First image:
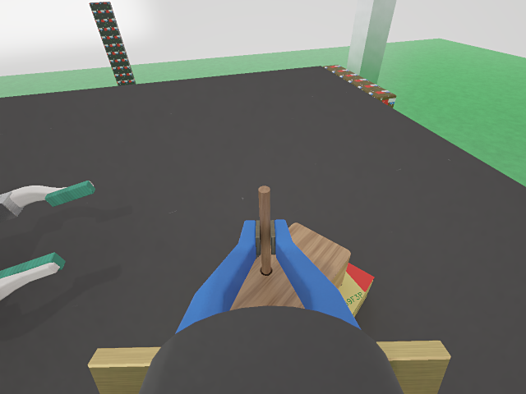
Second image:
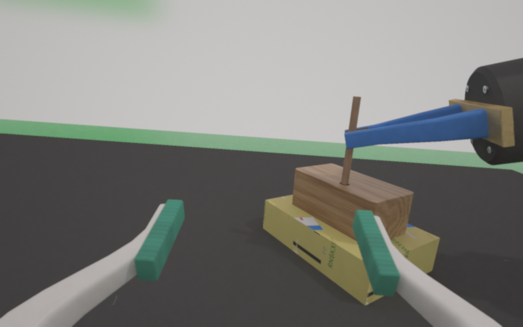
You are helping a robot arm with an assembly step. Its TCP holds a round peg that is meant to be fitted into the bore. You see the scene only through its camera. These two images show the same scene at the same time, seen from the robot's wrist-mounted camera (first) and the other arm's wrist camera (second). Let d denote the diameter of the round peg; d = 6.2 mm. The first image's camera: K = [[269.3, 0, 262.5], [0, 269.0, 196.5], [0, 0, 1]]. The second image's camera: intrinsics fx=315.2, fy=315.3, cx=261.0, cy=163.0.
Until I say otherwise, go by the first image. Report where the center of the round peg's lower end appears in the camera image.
(266, 270)
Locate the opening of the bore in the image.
(266, 270)
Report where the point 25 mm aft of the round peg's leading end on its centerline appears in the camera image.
(265, 246)
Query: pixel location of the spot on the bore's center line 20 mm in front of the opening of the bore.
(265, 251)
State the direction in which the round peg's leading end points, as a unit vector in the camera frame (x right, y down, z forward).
[0.02, 0.77, 0.64]
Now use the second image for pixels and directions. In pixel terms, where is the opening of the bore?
(344, 183)
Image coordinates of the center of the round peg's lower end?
(344, 183)
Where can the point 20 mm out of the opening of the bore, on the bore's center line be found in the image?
(347, 160)
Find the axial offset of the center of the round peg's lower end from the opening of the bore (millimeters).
0.2
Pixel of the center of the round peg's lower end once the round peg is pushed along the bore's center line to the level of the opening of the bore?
(344, 183)
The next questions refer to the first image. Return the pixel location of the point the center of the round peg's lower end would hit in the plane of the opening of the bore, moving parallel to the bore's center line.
(266, 270)
